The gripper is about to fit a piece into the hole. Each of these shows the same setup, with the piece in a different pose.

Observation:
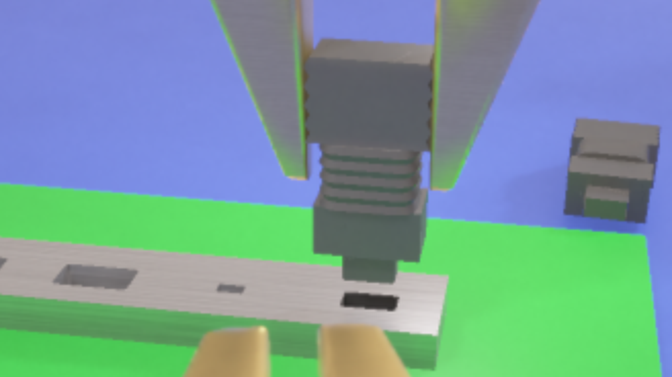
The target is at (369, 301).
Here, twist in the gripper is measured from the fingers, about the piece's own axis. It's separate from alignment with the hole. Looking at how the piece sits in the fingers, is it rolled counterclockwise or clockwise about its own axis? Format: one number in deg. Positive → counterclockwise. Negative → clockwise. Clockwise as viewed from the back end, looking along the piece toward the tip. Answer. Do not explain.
0

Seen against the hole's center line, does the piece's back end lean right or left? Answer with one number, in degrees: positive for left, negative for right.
0

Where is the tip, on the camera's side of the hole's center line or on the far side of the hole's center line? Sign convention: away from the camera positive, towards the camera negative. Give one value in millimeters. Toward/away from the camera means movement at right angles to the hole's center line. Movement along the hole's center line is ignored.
0.0

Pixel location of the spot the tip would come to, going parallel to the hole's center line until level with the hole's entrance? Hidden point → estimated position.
(369, 301)

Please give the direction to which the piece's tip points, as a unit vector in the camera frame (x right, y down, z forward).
[-0.02, 0.87, 0.50]

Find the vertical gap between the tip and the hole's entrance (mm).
6.5

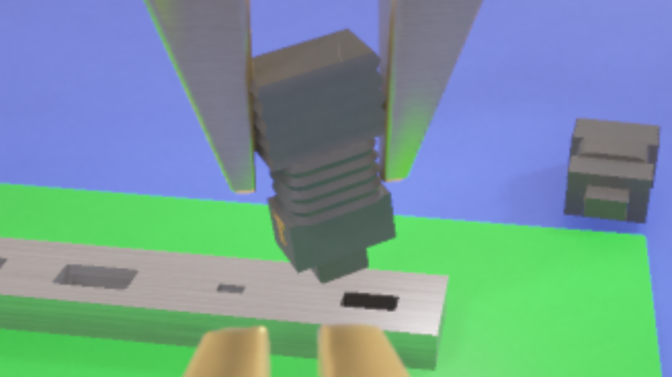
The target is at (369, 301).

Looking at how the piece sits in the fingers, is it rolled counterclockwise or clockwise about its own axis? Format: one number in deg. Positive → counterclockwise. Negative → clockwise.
12

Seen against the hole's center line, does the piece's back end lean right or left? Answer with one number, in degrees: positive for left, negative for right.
7

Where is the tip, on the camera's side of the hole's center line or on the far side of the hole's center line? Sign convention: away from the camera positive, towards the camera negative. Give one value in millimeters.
-1.1

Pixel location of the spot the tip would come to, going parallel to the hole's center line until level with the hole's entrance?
(340, 303)

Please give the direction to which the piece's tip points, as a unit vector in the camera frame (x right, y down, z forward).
[0.11, 0.78, 0.61]

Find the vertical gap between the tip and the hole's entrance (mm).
8.8

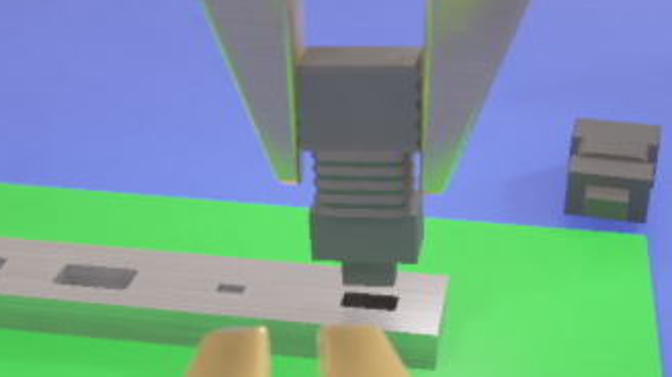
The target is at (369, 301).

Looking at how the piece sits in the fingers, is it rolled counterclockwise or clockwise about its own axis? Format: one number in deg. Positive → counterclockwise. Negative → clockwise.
0

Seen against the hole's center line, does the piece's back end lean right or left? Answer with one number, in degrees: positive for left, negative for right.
3

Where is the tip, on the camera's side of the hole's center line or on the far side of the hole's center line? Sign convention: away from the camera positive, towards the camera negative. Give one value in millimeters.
0.3

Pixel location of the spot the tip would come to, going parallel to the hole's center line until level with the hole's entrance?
(369, 300)

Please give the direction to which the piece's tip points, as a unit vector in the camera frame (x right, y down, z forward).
[0.04, 0.87, 0.49]

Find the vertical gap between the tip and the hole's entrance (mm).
5.3

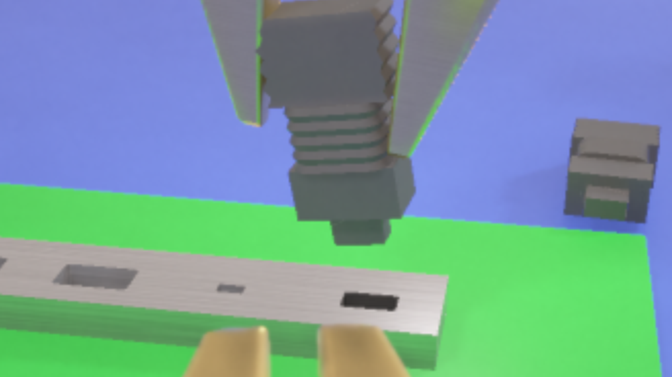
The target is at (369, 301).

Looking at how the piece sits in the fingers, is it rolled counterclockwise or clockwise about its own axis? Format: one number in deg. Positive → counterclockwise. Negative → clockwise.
0

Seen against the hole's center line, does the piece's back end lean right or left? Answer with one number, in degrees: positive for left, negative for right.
10

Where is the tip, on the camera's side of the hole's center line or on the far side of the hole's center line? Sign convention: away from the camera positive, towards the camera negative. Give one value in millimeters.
-0.3

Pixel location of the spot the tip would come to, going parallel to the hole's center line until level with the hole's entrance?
(362, 301)

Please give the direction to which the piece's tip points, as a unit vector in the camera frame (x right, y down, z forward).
[0.15, 0.87, 0.47]

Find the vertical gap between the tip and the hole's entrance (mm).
15.9

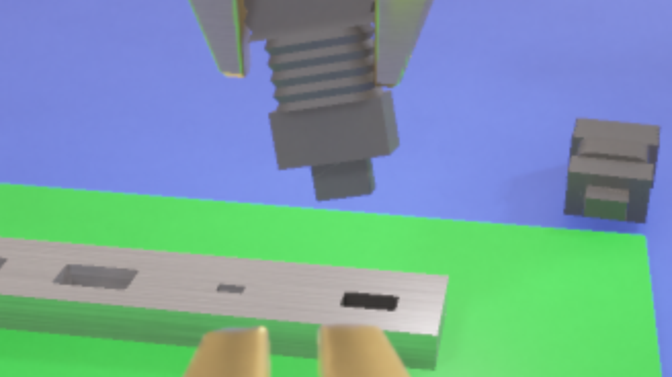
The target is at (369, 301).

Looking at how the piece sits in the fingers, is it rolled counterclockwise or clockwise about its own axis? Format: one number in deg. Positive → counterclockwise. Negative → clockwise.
-1

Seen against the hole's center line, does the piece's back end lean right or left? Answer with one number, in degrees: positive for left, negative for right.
10

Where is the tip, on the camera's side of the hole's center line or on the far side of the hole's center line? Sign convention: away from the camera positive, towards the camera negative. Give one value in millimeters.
-8.3

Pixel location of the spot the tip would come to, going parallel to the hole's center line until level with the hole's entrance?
(346, 319)

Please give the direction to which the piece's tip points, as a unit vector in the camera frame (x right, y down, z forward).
[0.16, 0.95, 0.25]

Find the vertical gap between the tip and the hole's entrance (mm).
30.1

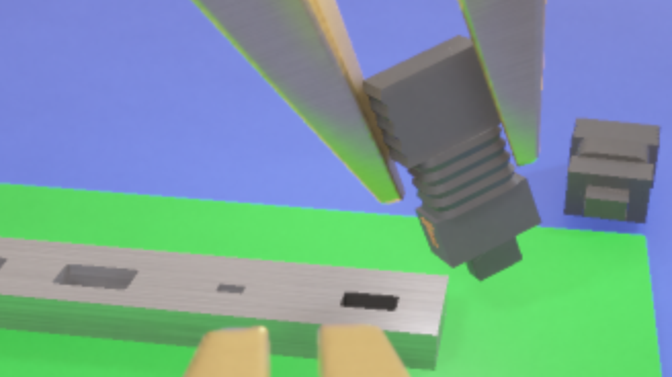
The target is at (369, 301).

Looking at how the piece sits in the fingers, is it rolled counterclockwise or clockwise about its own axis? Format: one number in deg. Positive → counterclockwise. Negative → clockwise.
29

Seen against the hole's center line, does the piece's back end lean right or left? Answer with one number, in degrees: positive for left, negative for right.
22

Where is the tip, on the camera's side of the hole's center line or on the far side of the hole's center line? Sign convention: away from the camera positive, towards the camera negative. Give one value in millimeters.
10.9

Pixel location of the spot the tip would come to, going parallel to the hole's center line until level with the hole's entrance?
(495, 283)

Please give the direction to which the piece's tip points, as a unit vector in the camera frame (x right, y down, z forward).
[0.35, 0.84, 0.42]

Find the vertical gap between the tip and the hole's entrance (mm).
4.4
